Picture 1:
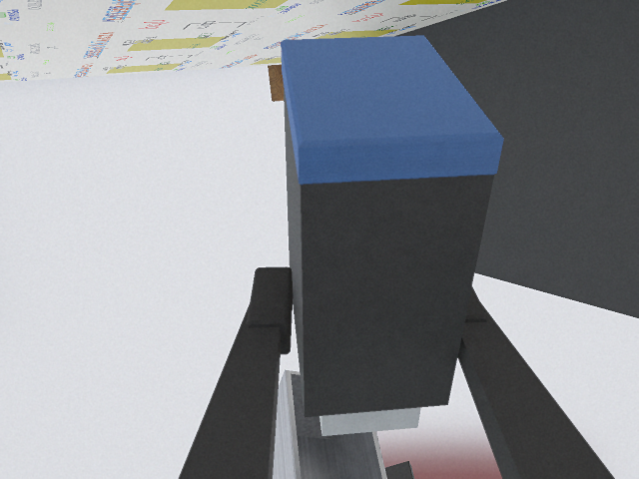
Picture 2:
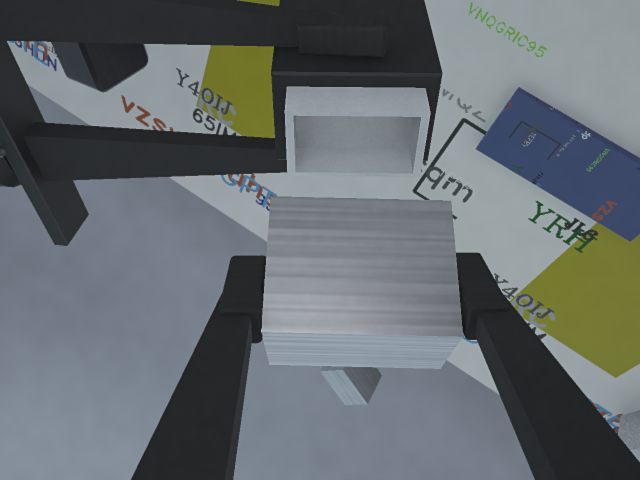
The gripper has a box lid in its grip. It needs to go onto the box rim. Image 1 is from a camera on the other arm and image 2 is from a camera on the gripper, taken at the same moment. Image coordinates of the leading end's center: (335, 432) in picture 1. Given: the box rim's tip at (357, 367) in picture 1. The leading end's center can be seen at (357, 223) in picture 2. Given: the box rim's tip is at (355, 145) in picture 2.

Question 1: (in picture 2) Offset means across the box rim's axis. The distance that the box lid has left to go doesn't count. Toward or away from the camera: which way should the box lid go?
Toward the camera
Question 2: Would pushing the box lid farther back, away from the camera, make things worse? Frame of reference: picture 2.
Yes
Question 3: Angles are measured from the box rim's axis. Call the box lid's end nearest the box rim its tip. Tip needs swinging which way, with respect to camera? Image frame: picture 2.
Away from the camera.
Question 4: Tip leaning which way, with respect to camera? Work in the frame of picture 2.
Toward the camera.
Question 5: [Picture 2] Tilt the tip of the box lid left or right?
Left
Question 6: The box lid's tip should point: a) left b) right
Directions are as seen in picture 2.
a
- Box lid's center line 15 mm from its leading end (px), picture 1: (316, 469)
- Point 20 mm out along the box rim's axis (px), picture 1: (353, 425)
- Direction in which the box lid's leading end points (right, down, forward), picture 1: [0.30, -0.80, -0.53]
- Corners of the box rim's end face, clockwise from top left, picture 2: (284, 111), (430, 112), (420, 177), (287, 175)
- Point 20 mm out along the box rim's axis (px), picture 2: (358, 203)
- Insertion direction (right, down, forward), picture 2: [0.01, -0.72, 0.69]
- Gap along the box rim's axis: 21.9 mm
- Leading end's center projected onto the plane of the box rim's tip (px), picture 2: (354, 160)
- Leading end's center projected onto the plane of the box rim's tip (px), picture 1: (337, 369)
